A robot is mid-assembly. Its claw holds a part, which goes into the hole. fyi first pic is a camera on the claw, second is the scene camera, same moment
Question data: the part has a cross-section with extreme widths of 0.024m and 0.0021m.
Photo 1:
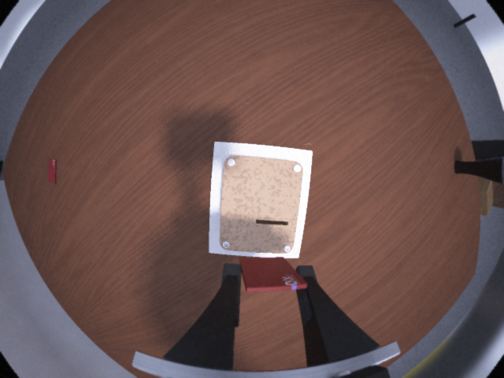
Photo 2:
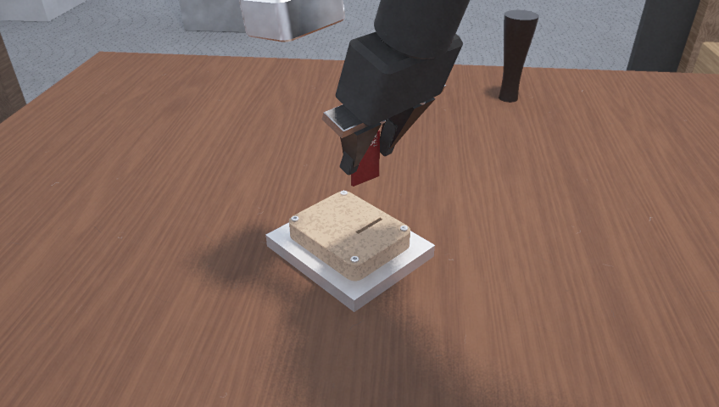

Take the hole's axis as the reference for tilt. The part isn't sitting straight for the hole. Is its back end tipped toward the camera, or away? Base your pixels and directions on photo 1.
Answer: Toward
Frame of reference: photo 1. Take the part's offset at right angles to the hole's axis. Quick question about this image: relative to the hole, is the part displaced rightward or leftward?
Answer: It's displaced leftward.
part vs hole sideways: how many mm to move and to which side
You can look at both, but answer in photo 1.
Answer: 13.0 mm, right
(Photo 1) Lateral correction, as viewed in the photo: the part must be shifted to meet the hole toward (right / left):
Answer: Right
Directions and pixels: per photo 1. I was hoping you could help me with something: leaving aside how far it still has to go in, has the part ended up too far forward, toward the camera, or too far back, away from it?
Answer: back
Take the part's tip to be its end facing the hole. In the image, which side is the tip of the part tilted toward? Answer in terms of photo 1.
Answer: Left
